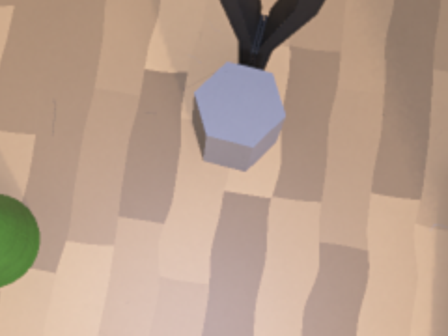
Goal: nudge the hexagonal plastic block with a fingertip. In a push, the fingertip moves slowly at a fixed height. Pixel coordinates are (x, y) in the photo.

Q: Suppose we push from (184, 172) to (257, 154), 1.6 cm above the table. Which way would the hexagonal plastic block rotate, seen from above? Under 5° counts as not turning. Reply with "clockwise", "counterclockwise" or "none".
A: counterclockwise
